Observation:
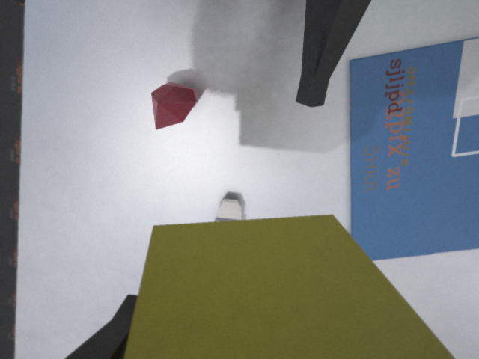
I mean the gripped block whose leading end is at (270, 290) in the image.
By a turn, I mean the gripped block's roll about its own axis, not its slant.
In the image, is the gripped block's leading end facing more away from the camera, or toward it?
Toward
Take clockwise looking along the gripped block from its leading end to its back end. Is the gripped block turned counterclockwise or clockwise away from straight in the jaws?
Counterclockwise
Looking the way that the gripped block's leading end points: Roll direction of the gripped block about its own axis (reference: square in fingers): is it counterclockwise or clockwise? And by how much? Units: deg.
Clockwise, 14°
